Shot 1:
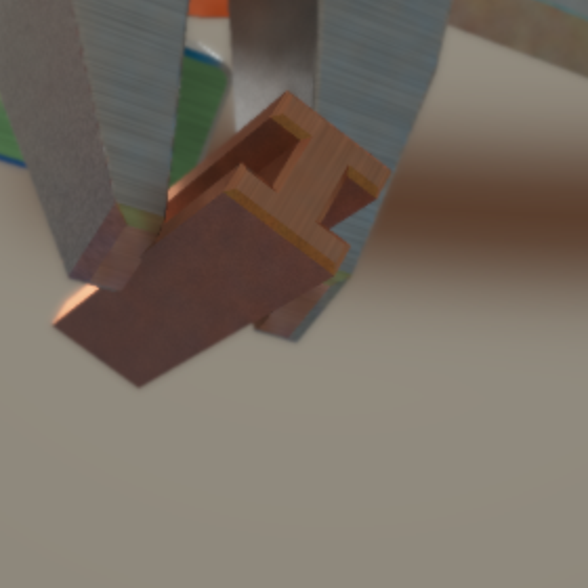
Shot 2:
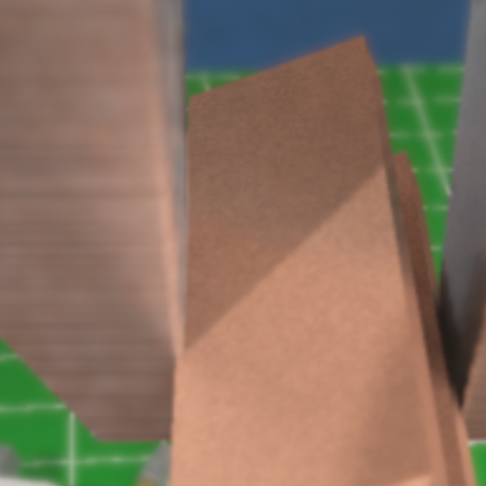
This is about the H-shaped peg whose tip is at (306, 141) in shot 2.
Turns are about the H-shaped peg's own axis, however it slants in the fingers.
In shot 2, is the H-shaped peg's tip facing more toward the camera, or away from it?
away
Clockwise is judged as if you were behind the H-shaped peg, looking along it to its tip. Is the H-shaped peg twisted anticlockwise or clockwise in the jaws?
anticlockwise
